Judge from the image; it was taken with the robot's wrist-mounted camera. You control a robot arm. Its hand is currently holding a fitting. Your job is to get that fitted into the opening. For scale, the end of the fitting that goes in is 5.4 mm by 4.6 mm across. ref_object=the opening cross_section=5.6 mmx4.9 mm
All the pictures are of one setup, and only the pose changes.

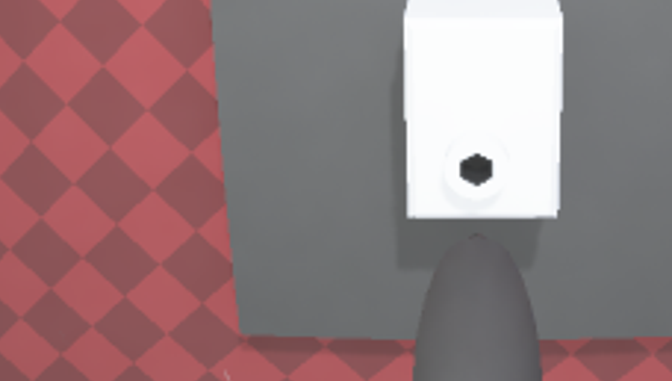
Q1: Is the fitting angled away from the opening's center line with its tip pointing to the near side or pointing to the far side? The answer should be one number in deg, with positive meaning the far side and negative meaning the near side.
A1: 0.0
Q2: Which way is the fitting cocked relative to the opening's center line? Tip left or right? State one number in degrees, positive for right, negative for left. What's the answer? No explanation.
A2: 0.0
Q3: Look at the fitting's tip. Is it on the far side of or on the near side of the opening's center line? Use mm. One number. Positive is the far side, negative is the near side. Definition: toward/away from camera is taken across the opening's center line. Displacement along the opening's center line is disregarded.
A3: 0.0
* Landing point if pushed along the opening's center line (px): (476, 169)

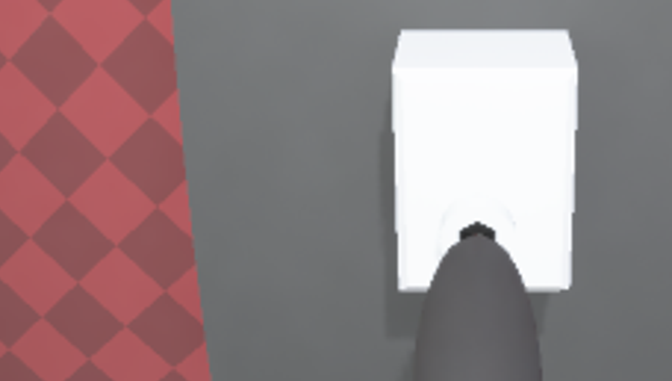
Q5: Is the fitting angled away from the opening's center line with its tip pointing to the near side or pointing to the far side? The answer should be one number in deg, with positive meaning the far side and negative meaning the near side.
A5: 0.0
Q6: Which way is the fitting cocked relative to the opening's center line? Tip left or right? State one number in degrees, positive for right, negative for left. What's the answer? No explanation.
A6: 0.0
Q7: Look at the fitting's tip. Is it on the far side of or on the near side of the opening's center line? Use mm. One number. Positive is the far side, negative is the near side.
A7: 0.1
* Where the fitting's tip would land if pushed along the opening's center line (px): (476, 240)

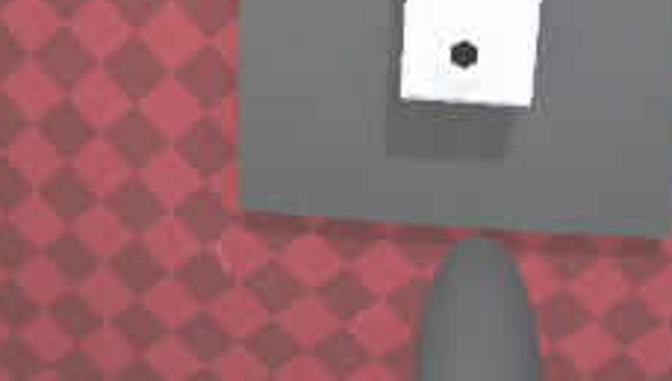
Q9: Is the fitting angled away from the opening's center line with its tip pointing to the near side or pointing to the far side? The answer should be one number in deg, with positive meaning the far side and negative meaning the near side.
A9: 0.0
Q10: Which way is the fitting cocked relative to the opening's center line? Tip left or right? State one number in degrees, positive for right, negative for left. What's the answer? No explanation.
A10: 0.2
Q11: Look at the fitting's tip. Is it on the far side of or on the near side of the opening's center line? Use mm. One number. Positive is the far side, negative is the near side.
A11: 9.4
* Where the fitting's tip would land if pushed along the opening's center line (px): (475, 101)

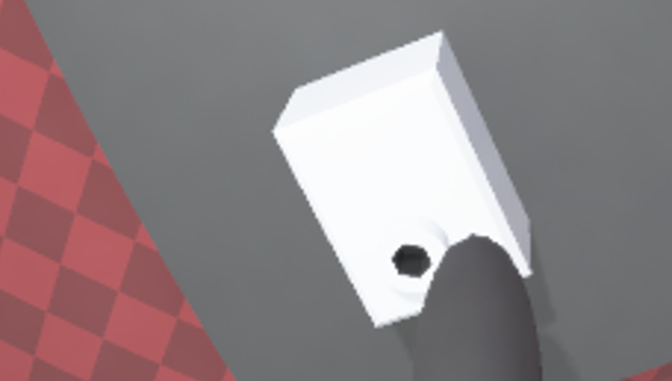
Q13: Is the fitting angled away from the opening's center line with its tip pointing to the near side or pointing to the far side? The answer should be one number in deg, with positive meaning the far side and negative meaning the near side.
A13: 0.9
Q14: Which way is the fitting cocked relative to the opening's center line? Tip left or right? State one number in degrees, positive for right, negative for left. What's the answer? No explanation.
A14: -1.5
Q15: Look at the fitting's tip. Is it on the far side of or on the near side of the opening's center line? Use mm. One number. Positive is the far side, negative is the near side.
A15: -4.6
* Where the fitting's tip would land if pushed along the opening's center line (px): (477, 240)

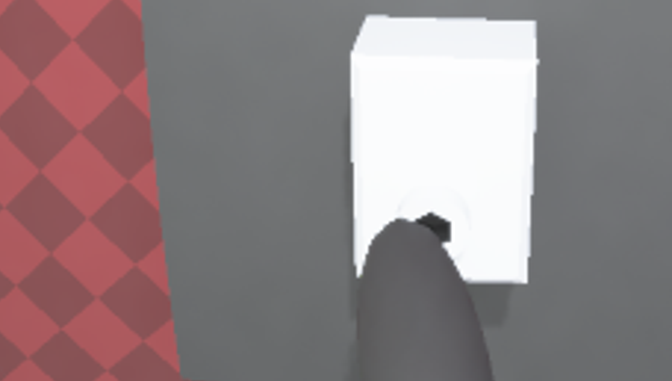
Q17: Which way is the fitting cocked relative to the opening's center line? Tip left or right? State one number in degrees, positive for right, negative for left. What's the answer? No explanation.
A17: -10.2
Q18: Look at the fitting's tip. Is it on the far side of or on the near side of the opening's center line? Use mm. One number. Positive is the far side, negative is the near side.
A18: -0.6
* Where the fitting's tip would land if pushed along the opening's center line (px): (402, 221)

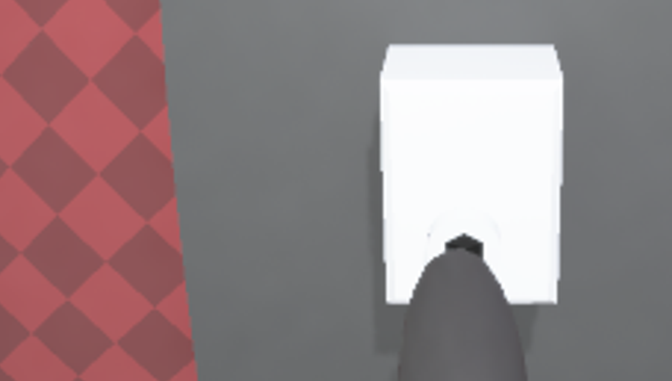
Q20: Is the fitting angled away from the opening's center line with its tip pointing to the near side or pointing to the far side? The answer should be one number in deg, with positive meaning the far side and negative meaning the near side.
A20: 0.2
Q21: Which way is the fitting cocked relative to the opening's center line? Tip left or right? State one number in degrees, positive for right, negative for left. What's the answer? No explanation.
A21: -2.2
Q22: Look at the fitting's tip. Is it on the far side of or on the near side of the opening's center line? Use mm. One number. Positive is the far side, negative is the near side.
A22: 0.7
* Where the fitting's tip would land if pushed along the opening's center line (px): (455, 256)

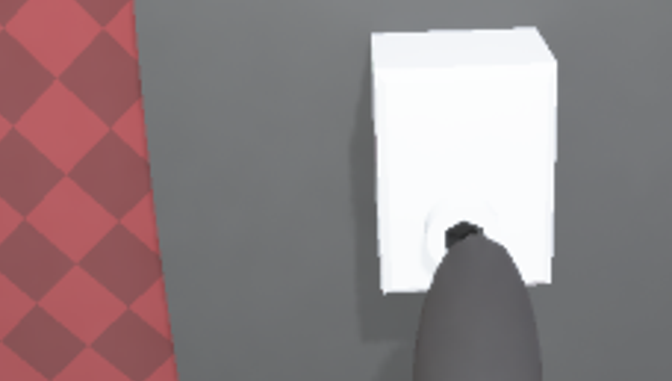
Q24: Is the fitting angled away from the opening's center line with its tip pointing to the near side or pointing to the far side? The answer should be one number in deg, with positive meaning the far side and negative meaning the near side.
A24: 1.6
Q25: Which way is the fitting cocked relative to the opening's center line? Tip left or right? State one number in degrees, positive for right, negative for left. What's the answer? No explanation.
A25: 6.8
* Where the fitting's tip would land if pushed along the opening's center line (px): (474, 237)

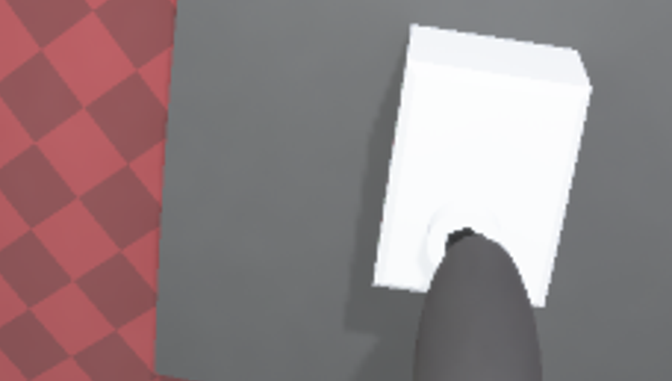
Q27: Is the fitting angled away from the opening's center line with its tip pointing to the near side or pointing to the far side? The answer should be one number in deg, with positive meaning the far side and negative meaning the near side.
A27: -0.1
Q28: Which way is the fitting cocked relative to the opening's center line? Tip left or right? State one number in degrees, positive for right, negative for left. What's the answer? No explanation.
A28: 1.3
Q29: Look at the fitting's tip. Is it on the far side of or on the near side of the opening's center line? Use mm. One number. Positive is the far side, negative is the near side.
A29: 0.2
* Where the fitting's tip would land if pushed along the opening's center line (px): (476, 246)
